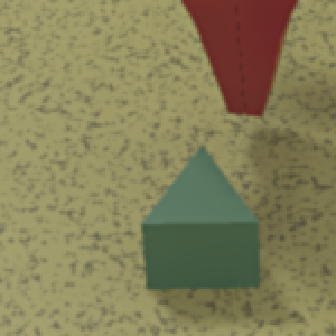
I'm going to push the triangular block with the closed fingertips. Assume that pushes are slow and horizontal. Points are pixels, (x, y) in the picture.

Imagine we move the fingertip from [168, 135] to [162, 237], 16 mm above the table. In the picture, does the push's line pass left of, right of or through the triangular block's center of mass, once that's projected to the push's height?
Left of it

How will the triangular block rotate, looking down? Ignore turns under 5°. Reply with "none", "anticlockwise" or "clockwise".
anticlockwise
